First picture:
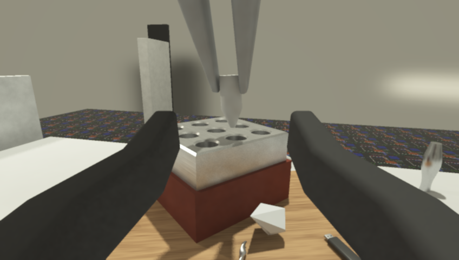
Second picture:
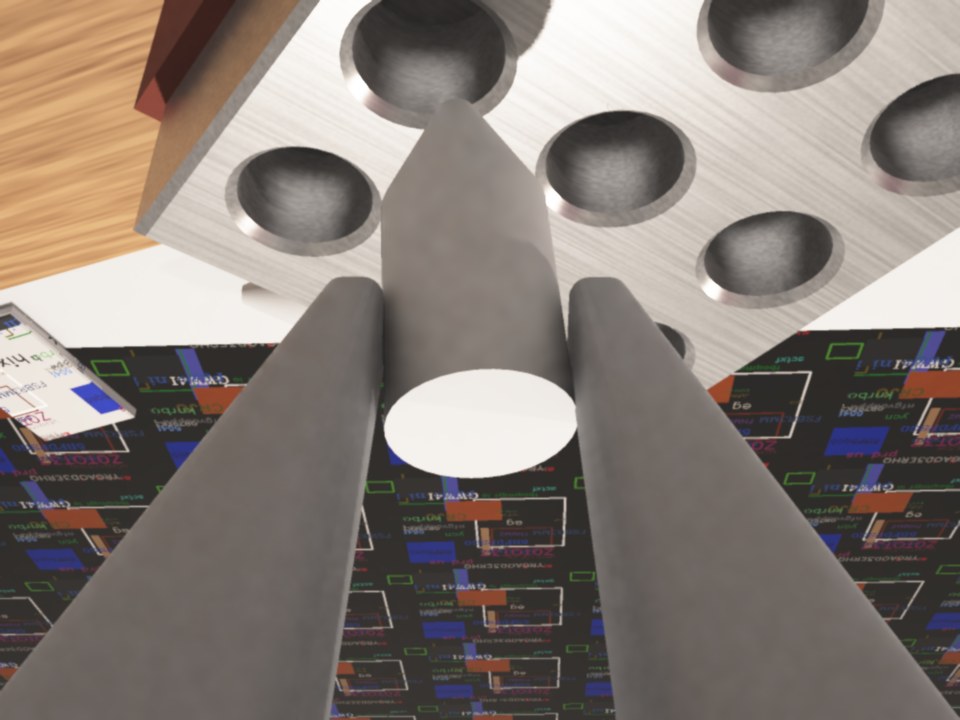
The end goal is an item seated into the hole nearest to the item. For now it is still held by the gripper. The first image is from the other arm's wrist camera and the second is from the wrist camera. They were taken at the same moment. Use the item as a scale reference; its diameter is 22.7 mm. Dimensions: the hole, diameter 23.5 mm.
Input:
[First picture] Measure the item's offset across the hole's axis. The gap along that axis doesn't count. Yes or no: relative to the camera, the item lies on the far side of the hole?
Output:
Yes

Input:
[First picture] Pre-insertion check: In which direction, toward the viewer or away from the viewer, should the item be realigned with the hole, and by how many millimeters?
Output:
Toward the viewer, 2.0 mm

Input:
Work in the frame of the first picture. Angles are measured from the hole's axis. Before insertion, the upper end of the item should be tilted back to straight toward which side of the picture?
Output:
Right

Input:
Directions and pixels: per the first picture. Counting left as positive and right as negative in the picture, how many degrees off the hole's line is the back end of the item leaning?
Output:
4°

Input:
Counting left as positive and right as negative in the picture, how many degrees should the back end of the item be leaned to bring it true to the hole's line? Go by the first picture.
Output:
-4°

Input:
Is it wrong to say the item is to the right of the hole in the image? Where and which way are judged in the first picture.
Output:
Yes

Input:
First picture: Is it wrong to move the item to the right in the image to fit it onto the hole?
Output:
No
